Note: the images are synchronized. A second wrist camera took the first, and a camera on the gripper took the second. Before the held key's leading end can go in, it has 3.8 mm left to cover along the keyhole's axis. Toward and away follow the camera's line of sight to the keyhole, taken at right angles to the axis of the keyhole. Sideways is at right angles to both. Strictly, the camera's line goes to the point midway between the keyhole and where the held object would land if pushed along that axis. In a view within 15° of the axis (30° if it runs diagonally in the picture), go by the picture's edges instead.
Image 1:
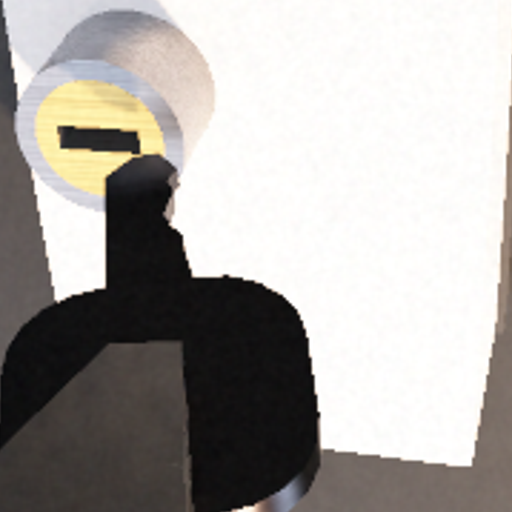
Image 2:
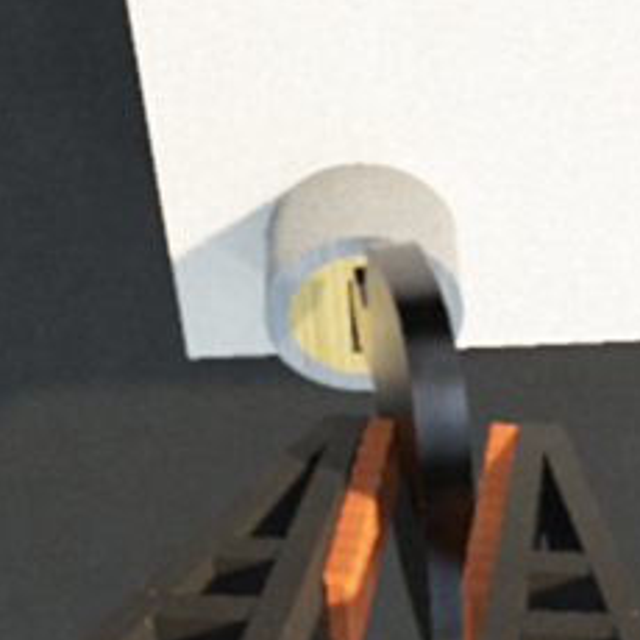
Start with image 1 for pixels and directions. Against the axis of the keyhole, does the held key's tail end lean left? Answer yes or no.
no
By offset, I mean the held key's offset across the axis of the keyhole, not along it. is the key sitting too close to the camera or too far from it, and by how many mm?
too close to the camera, 3.6 mm
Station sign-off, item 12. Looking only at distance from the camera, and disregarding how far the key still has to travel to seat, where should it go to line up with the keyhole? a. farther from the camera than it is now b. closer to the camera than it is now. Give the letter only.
a
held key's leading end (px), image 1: (147, 163)
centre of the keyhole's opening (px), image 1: (98, 139)
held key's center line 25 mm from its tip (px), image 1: (154, 332)
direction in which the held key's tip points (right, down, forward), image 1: [-0.10, -0.75, 0.66]
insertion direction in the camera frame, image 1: [0.22, -0.66, 0.72]
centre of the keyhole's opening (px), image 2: (365, 316)
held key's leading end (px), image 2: (364, 286)
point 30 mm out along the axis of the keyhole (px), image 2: (373, 544)
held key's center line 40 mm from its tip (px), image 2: (433, 480)
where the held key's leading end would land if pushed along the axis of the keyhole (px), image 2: (364, 261)
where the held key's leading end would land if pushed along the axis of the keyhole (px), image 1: (158, 144)
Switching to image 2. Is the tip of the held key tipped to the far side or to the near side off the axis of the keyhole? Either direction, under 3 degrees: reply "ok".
far side
